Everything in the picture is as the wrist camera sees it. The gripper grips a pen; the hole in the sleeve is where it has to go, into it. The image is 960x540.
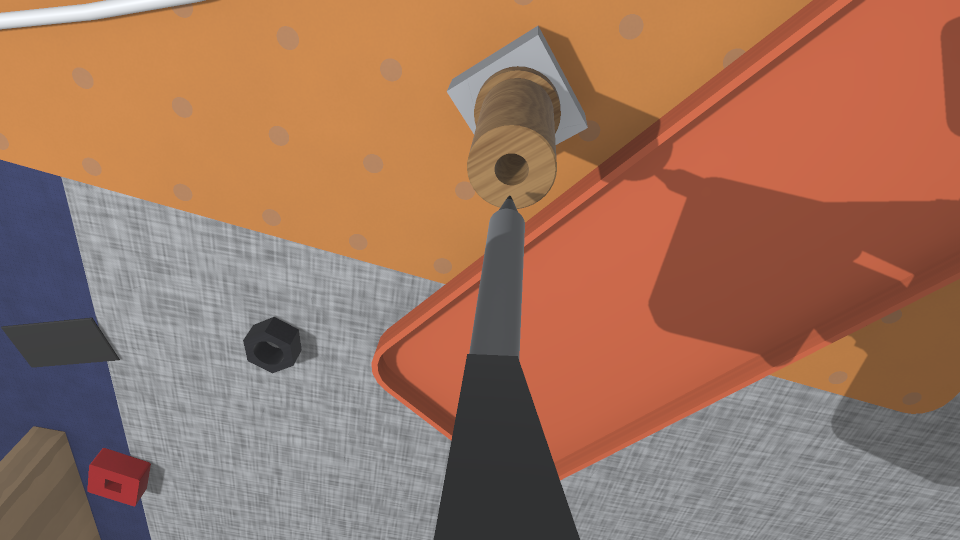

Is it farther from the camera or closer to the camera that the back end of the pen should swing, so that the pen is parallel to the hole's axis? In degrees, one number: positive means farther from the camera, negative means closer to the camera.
+1

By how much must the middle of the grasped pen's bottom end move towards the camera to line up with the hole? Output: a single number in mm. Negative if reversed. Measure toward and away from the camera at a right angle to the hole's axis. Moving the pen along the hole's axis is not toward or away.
+4

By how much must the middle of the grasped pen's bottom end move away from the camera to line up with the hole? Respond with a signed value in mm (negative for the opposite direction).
-4

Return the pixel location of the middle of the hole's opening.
[511, 169]

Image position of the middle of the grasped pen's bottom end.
[509, 197]

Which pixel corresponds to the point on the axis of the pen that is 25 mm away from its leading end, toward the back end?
[504, 253]

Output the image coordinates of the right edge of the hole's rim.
[528, 171]

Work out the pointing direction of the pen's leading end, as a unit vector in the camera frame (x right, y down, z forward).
[0.08, -0.53, 0.84]

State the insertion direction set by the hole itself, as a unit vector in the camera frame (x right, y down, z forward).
[0.09, -0.54, 0.84]

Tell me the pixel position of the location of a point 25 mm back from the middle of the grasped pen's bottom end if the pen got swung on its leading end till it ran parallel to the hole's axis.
[504, 254]

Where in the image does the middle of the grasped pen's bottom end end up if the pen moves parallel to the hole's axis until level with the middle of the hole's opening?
[510, 186]
